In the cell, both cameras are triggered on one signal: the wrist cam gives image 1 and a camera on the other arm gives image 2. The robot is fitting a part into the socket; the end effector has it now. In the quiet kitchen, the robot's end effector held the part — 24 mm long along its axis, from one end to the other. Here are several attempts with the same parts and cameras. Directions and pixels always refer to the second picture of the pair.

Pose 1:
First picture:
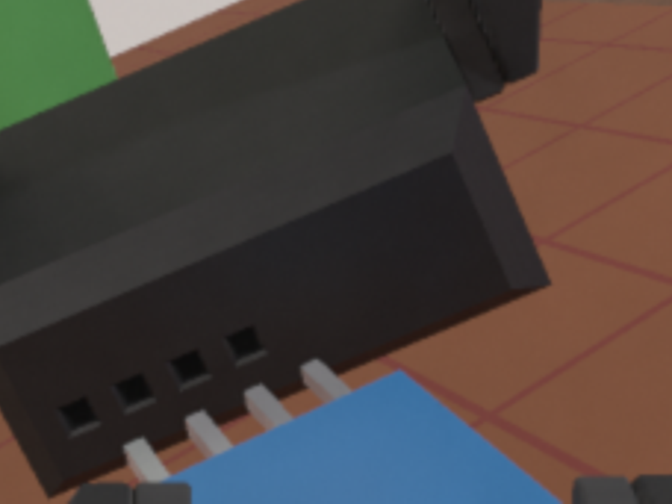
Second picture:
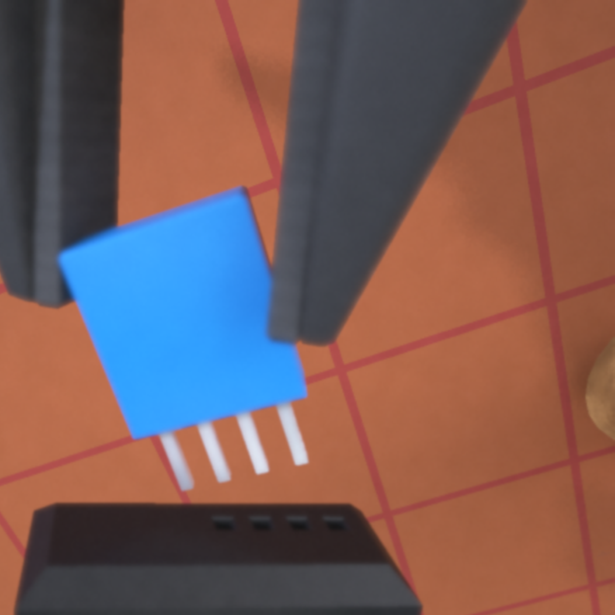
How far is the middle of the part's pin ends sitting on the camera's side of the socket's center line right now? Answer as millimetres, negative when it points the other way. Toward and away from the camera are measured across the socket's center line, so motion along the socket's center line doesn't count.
1
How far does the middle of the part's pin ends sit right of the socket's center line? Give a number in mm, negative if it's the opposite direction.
-4
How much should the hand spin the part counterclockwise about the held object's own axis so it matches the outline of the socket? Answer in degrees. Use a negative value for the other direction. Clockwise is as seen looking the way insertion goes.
13
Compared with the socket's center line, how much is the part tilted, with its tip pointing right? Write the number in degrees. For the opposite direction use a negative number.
22
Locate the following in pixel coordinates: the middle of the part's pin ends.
(243, 473)

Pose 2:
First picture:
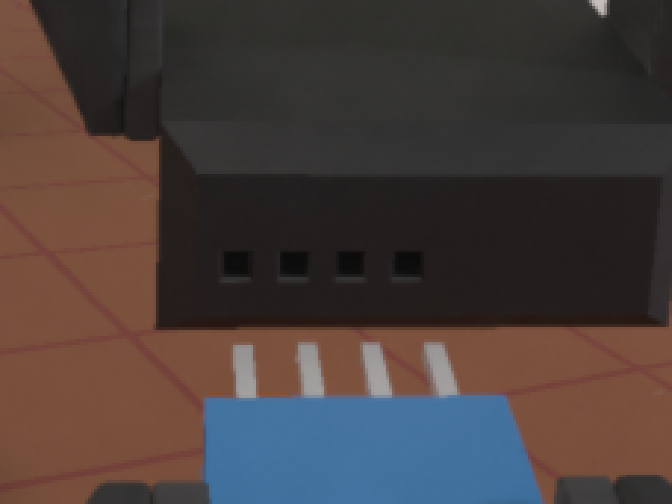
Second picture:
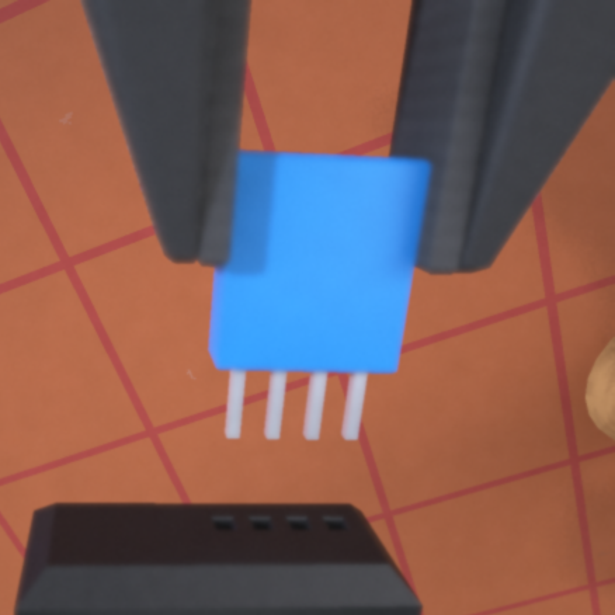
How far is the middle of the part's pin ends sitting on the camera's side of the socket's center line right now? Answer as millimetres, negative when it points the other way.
0
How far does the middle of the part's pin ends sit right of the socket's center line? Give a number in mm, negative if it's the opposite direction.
0
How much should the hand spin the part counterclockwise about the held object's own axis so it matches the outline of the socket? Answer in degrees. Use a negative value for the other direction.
0
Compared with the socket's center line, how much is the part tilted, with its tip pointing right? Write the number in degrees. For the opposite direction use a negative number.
0
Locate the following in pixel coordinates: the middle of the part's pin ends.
(291, 436)

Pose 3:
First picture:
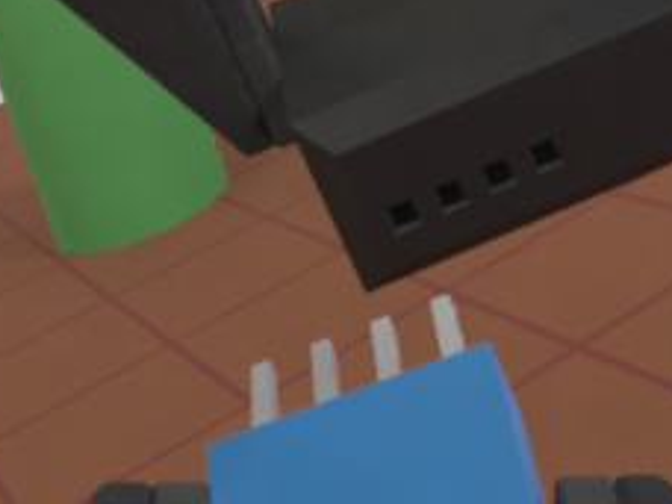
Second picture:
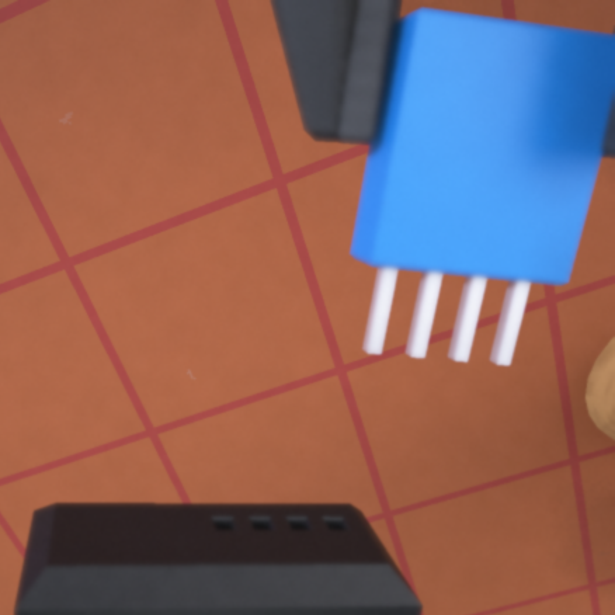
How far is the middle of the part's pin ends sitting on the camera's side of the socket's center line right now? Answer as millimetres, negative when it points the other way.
1
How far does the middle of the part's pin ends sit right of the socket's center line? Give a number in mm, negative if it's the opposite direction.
10
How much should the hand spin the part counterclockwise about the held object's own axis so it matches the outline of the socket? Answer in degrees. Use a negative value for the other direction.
1
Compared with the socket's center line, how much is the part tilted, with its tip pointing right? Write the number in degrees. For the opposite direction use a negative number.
-2
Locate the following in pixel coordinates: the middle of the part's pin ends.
(436, 357)

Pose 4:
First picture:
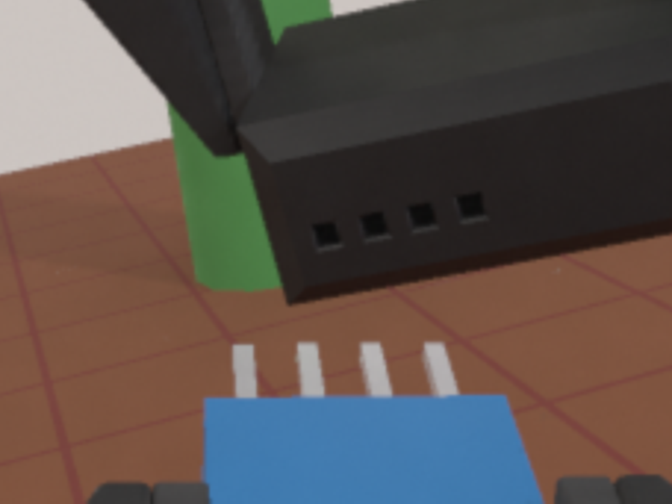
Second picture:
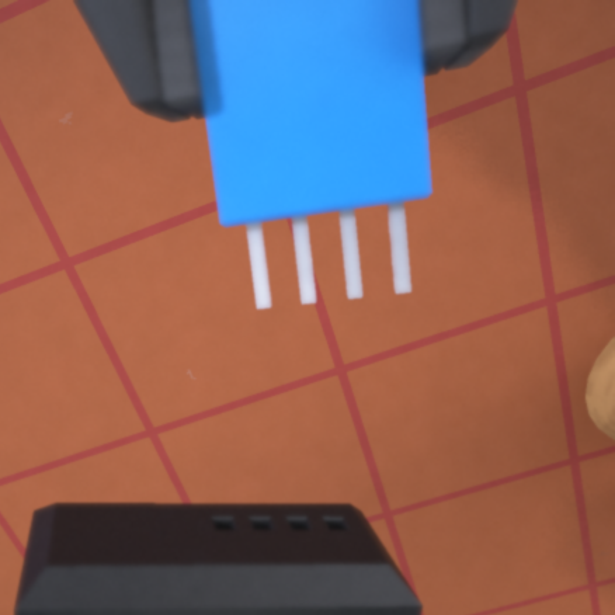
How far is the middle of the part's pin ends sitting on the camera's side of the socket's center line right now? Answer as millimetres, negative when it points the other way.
2
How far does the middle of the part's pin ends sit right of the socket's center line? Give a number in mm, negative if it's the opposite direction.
2
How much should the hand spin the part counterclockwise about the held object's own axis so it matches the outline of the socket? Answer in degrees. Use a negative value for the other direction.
18
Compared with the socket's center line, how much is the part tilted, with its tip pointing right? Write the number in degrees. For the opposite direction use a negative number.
13
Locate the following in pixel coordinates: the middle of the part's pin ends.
(331, 299)

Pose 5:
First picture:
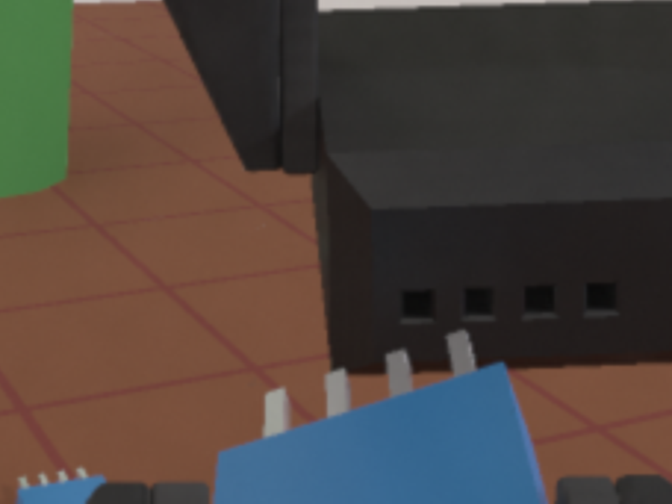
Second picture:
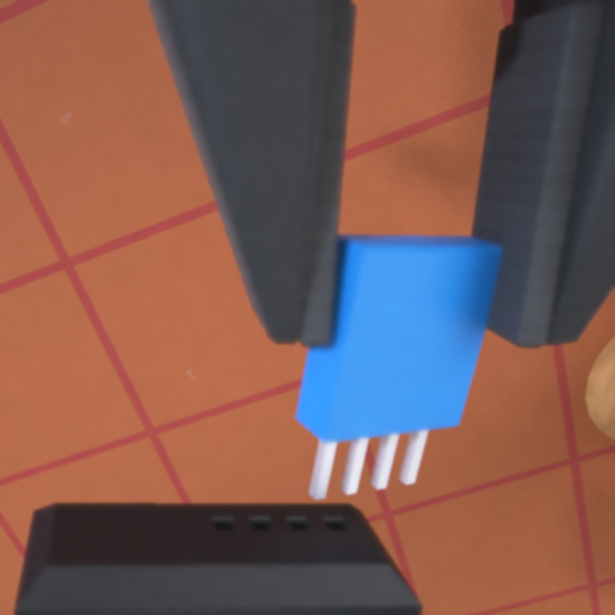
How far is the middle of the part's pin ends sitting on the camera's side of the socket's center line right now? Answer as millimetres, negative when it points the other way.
-5
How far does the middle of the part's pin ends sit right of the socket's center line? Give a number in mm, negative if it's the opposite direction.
7
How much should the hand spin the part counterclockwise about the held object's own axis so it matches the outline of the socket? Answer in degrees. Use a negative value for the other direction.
-18
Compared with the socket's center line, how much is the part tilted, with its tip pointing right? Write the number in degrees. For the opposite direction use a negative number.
-3
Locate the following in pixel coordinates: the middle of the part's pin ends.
(363, 487)

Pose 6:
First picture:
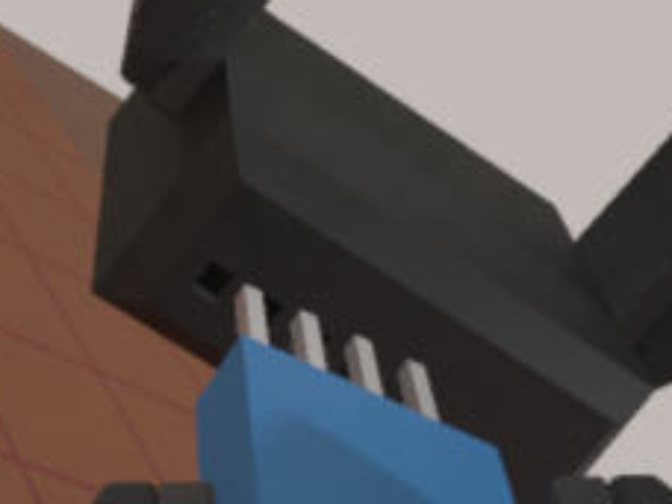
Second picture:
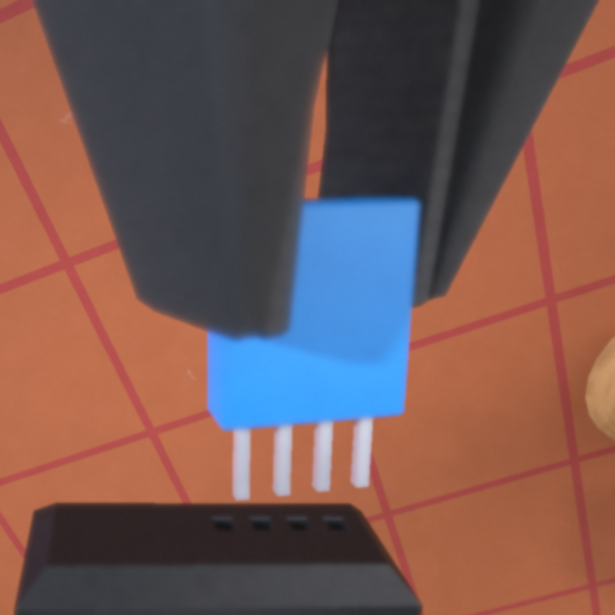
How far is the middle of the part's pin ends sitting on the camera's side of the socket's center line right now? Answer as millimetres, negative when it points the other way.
3
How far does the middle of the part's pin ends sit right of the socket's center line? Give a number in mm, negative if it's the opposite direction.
1
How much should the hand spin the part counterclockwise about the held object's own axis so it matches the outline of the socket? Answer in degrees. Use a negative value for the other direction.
-6
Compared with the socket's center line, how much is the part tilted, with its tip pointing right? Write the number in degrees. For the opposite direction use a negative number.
5
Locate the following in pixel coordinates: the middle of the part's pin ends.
(301, 490)
